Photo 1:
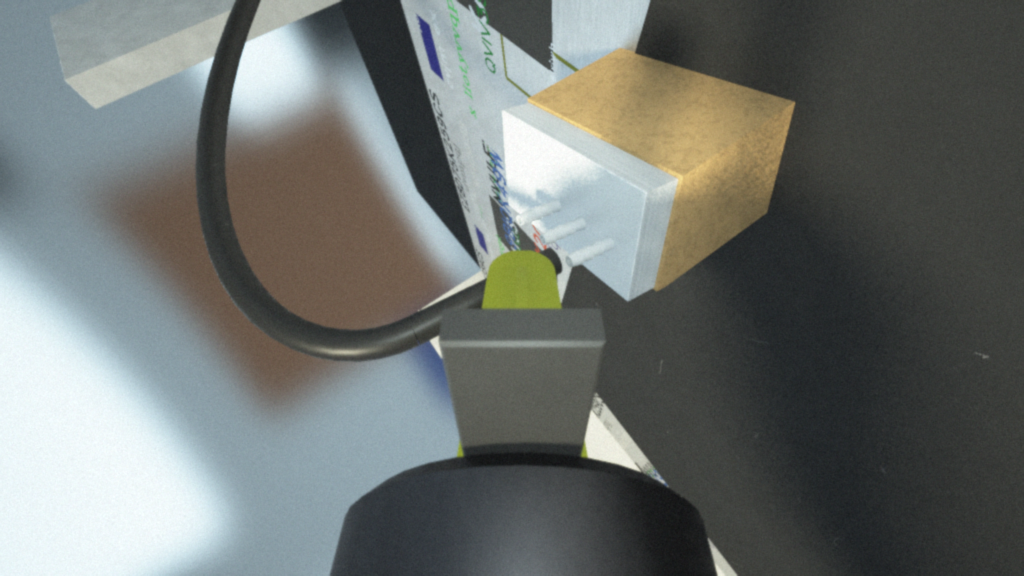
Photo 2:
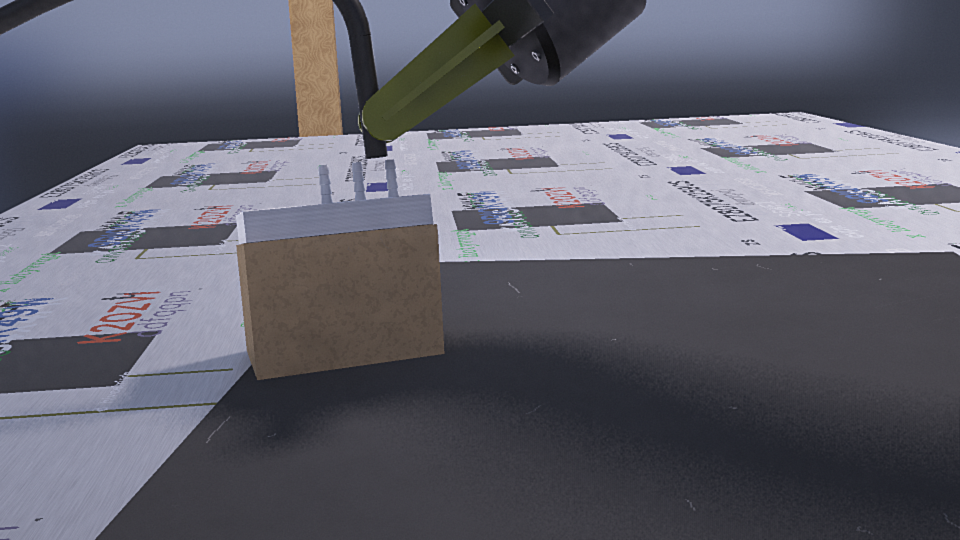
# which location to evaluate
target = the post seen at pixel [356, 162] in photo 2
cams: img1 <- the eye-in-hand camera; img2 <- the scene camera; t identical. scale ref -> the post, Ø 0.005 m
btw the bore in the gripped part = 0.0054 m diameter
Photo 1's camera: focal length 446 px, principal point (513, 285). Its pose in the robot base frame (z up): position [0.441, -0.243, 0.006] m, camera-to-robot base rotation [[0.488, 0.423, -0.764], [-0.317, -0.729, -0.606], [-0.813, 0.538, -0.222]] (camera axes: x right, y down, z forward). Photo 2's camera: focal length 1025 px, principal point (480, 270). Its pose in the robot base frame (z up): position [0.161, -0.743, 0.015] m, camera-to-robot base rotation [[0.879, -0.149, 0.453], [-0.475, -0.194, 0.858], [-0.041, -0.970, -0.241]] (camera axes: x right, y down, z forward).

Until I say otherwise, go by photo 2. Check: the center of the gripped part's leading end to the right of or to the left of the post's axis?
Right

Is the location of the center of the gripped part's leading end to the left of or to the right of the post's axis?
Right

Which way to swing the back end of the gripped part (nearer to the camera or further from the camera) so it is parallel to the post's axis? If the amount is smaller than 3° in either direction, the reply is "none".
Further

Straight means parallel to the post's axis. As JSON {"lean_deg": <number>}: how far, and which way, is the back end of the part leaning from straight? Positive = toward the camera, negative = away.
{"lean_deg": 6}

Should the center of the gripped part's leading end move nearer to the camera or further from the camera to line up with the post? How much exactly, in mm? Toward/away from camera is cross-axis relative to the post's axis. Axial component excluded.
1 mm further

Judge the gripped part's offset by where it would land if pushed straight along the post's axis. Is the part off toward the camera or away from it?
toward
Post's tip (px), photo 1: (542, 239)
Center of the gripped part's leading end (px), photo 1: (554, 260)
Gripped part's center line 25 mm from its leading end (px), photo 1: (489, 292)
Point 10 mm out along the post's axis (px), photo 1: (518, 250)
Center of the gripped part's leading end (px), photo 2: (376, 157)
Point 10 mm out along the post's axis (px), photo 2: (354, 139)
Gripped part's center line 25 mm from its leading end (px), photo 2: (368, 99)
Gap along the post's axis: 1 mm
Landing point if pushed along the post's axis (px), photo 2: (377, 160)
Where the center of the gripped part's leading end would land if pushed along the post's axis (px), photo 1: (557, 258)
